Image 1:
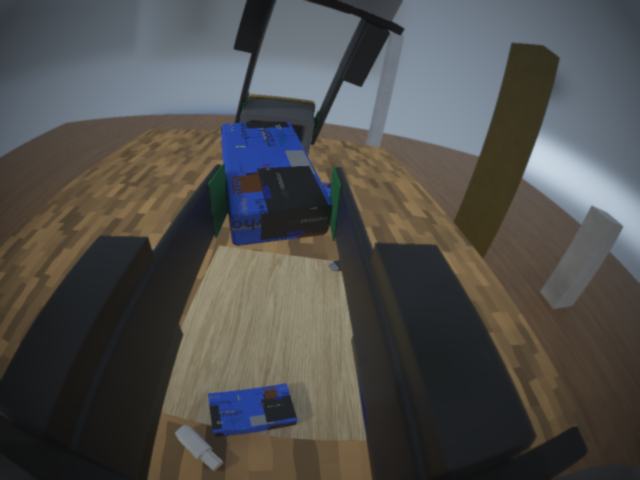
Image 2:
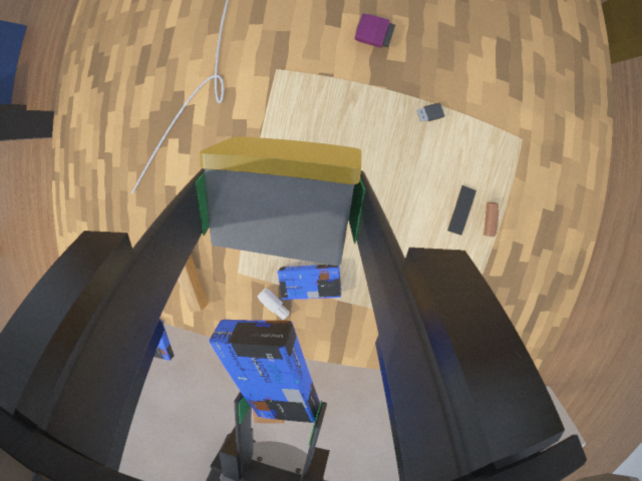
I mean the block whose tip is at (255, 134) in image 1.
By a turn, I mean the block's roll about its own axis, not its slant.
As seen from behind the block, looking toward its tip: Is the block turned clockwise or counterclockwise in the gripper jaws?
Clockwise
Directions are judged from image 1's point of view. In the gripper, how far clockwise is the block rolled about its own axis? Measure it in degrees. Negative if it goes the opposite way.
5.0
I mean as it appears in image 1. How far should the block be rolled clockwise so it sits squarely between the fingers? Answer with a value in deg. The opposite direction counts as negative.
-5.0
